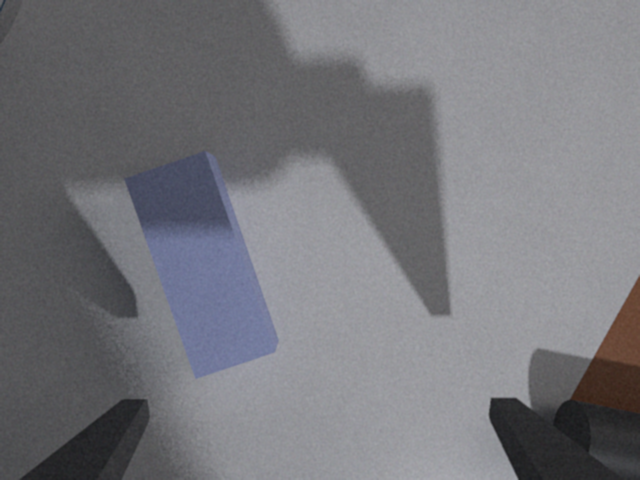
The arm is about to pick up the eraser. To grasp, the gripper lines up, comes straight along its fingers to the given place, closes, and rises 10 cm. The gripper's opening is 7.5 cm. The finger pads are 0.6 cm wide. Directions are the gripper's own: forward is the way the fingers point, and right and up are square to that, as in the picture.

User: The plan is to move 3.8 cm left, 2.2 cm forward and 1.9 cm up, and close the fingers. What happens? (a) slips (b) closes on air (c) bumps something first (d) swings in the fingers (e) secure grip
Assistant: e

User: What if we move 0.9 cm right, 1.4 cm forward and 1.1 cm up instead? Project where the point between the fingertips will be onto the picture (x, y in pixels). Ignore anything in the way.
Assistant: (355, 331)
